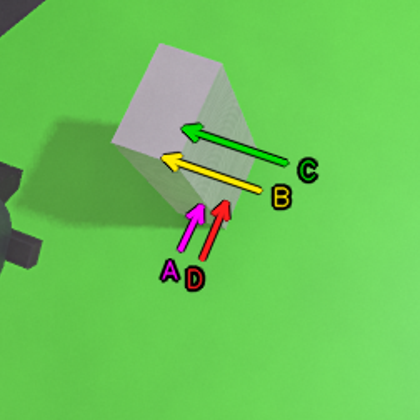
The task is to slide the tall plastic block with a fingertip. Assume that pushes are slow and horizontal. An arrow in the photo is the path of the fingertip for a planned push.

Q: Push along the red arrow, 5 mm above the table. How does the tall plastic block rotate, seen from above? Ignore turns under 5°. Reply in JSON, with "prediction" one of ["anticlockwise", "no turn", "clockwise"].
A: {"prediction": "anticlockwise"}
